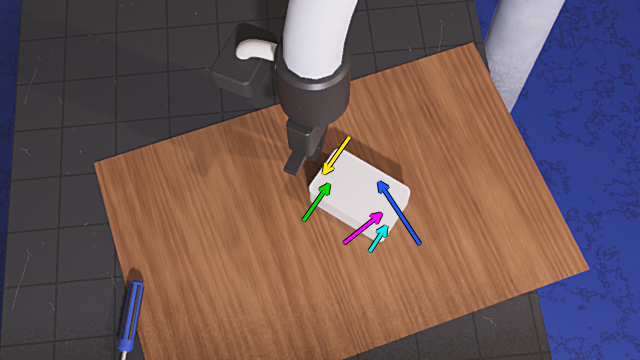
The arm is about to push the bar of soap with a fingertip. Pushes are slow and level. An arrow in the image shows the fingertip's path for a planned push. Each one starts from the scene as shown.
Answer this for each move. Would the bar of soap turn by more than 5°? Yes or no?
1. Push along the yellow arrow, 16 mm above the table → Yes
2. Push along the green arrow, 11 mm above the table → Yes
